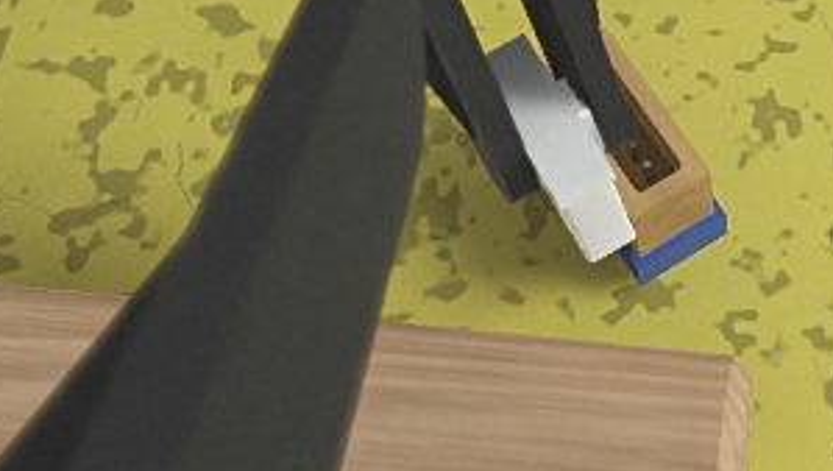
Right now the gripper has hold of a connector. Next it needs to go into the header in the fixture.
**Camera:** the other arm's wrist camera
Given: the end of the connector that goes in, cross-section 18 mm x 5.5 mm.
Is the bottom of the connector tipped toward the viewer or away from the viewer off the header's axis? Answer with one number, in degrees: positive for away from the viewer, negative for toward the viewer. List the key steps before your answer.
If it were straight, the connector would be seen about 25° from end-on
It's seen about 33° from end-on
Its tail end leans 33 - 25 = 8° away from the viewer, so its bottom points toward the viewer
Final answer: -8
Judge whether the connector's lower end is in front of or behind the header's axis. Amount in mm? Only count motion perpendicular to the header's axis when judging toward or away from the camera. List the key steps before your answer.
Bottom at (575, 189), header at (618, 119)
Gap along the axis ≈ 9.5 mm
Pushed straight in, it lands at (585, 224)
Its miss has a component of 94.2 px toward the viewer
Scale that way ≈ 7.93 px/mm
Offset = 94.2 / 7.93 = 11.9 mm
Final answer: In front, 11.9 mm
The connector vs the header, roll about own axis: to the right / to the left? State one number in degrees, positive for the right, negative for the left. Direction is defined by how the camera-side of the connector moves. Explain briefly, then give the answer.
Across its bottom, its midline runs from (552, 202) to (597, 176)
Matched to the header, that would run from (553, 203) to (597, 176)
So it's rolled about 2° to the left
Final answer: -2
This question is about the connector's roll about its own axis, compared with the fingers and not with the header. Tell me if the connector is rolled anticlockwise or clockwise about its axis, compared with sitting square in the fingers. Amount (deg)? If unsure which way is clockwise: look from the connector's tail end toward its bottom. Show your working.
Across its bottom, its midline runs from (552, 202) to (597, 176)
Square in the fingers, that would run from (552, 203) to (597, 176)
So it's rolled about 1° clockwise
Final answer: Clockwise, 1 degree
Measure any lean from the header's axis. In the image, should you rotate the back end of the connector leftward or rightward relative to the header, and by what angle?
Rightward, 5°
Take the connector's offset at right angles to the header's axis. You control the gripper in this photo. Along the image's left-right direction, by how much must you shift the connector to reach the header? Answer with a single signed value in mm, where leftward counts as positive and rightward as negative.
-6.4 mm
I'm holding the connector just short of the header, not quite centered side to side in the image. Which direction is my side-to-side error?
Leftward.
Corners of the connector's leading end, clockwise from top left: (516, 143), (560, 118), (637, 238), (591, 265)
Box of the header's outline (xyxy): [554, 48, 684, 194]
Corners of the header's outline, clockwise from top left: (554, 74), (599, 48), (684, 166), (638, 194)
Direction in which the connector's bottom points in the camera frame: [0.13, 0.53, 0.84]
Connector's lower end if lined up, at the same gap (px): (610, 80)
